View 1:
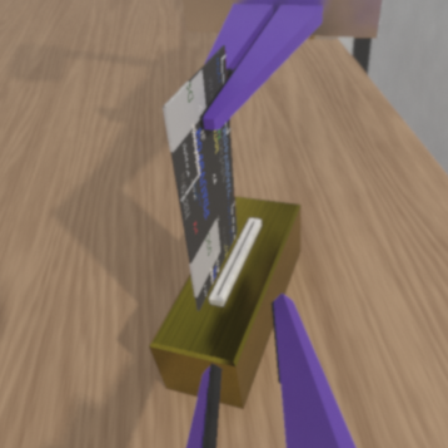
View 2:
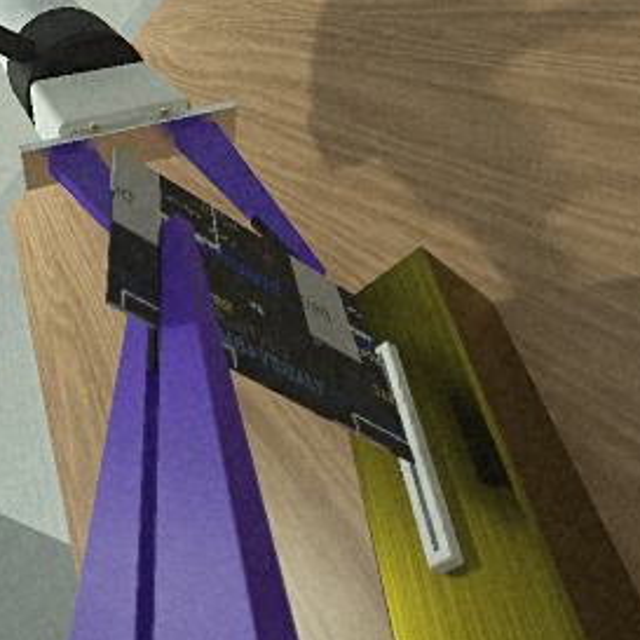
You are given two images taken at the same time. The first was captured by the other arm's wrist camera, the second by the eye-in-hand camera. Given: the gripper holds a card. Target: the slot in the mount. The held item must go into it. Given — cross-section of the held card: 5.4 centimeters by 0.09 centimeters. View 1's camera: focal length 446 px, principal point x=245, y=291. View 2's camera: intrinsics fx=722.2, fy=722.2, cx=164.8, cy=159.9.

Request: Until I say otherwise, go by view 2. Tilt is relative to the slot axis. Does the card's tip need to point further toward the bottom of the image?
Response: Yes
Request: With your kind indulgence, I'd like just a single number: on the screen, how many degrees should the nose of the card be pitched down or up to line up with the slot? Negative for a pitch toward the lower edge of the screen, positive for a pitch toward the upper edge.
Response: -3°
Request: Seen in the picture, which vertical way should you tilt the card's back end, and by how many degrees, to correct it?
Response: Up, 3°
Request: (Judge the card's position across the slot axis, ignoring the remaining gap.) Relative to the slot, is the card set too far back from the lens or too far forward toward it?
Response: Too far back from the lens, 12.1 mm.
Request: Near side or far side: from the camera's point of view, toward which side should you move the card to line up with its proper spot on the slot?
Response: Near side
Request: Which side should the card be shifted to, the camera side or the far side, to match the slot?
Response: The camera side, 12.1 mm.
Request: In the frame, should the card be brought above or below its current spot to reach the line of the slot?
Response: Below
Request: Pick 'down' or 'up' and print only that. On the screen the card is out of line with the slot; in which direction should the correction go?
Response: down
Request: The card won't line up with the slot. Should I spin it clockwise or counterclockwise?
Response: Spin it 2° clockwise.
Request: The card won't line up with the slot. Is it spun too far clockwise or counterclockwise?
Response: It's spun 2° too far counterclockwise.
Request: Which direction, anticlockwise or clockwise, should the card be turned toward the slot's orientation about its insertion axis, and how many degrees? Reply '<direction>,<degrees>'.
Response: clockwise,2
